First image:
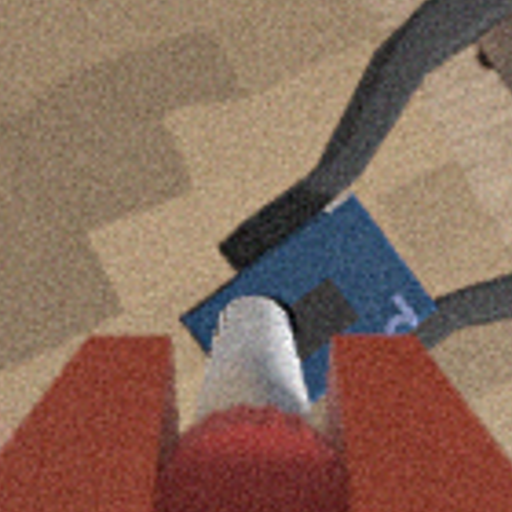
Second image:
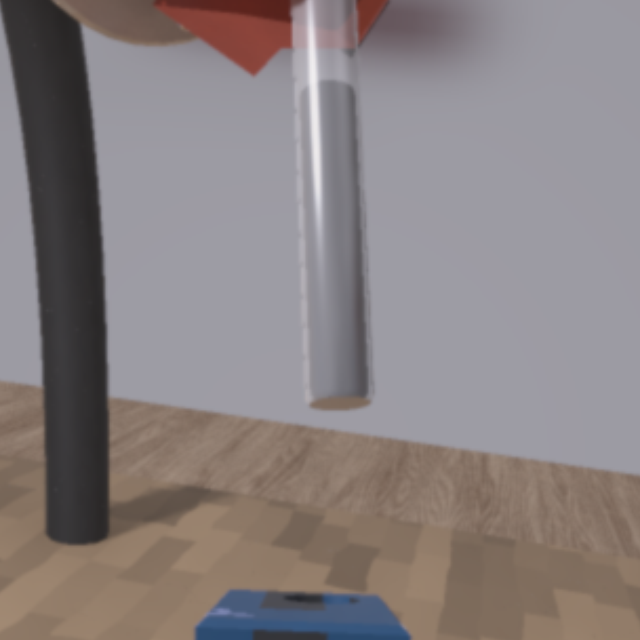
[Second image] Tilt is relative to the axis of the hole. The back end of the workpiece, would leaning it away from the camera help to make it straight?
No
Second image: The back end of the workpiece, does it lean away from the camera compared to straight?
Yes
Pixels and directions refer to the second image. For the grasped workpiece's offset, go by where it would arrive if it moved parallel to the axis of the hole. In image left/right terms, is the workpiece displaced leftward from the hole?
No
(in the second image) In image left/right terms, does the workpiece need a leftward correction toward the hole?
Yes
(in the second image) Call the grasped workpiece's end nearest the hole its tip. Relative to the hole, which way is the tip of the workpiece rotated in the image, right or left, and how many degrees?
Right, 4 degrees
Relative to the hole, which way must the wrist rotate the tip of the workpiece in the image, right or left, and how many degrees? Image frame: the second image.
Left, 4 degrees
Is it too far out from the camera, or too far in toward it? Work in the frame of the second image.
Too far out from the camera, 3 mm.
